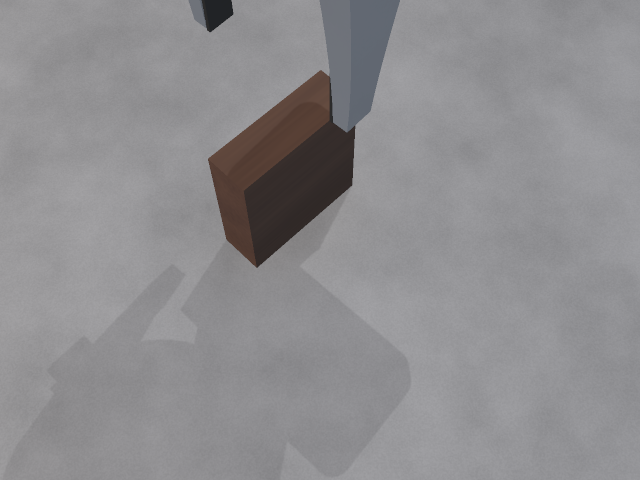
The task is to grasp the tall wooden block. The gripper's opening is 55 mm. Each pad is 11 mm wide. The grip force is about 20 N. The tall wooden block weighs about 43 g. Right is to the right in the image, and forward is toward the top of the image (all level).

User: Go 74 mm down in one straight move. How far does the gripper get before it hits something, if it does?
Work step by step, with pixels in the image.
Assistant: Path of the gripper's tip: [279, 66] to [288, 184]
Height above the table: 100 mm to 26 mm
Nothing is in the way.
Answer: All the way
